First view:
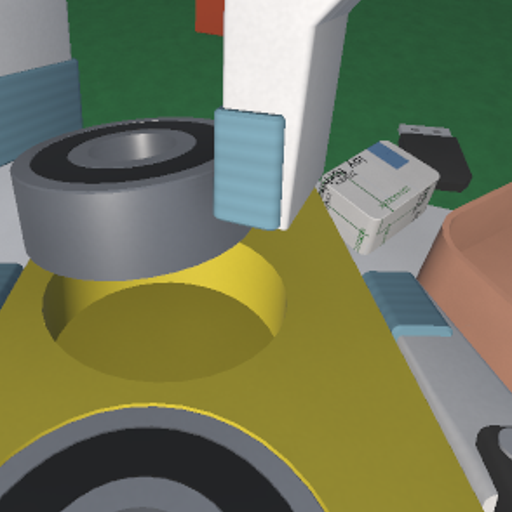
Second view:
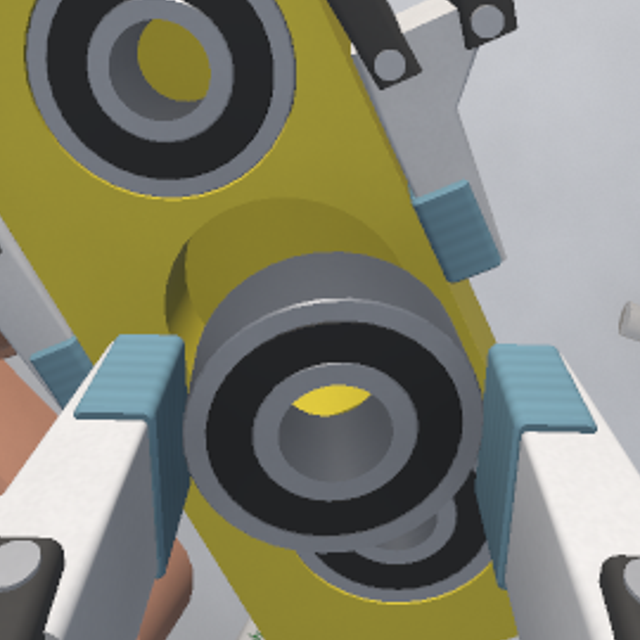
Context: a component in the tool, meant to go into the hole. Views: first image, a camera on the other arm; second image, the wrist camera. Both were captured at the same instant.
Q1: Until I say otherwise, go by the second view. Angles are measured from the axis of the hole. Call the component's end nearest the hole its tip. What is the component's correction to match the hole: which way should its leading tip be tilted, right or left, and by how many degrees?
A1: Right, 7 degrees

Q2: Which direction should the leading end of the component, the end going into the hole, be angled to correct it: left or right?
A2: right

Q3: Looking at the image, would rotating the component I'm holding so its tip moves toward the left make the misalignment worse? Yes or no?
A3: Yes

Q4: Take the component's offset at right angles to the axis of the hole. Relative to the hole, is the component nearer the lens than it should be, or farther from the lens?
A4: Farther

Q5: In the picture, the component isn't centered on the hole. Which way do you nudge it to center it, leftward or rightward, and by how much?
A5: Leftward, 8 mm

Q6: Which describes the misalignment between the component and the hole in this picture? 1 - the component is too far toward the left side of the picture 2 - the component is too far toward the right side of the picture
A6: 2
